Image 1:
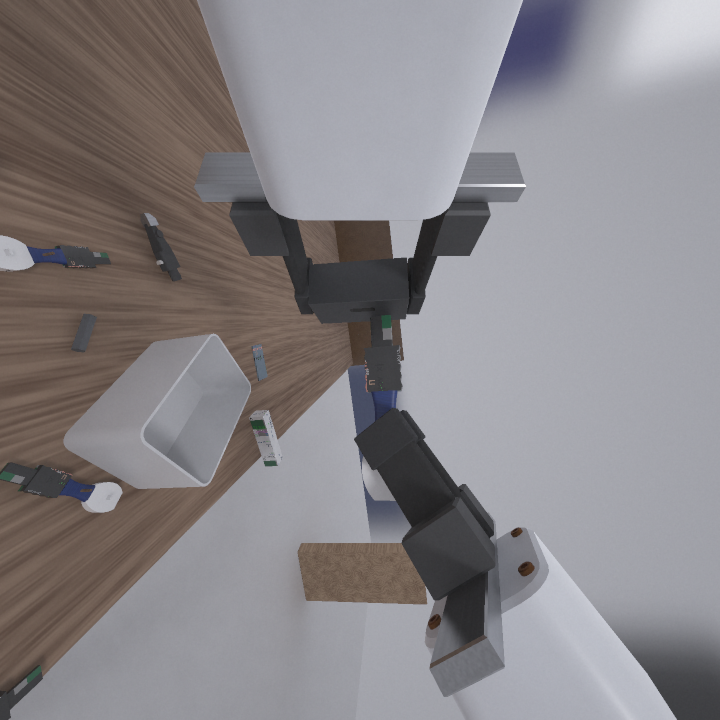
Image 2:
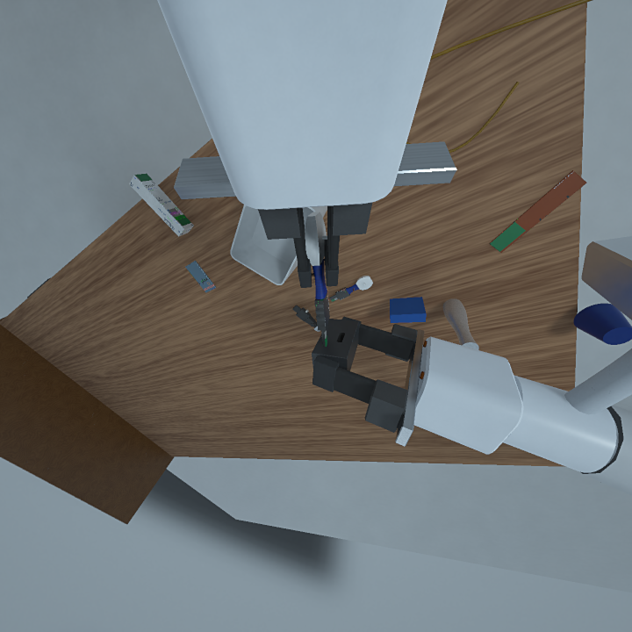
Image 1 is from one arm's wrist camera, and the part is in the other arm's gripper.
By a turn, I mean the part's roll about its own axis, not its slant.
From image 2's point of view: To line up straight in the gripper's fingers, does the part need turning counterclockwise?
Yes
